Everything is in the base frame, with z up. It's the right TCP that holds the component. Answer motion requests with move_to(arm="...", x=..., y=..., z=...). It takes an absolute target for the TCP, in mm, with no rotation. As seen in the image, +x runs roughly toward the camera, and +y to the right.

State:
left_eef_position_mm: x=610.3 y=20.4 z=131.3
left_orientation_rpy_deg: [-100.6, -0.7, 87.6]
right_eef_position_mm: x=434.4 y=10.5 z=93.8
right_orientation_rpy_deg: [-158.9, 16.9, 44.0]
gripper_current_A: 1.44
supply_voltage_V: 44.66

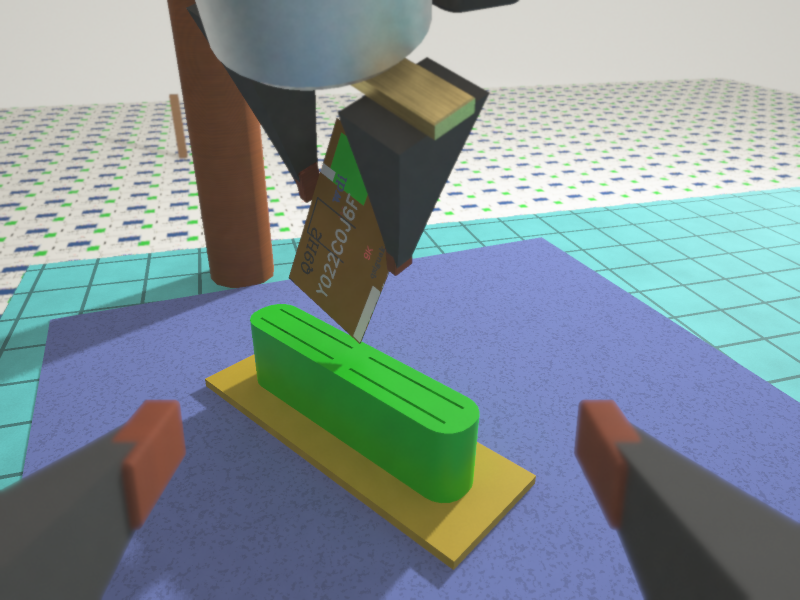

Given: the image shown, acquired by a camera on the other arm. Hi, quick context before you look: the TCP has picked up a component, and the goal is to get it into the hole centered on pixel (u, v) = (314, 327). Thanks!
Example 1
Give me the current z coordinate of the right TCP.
93.8 mm
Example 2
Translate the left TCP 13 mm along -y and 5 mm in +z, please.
move_to(arm="left", x=610.3, y=7.4, z=136.3)
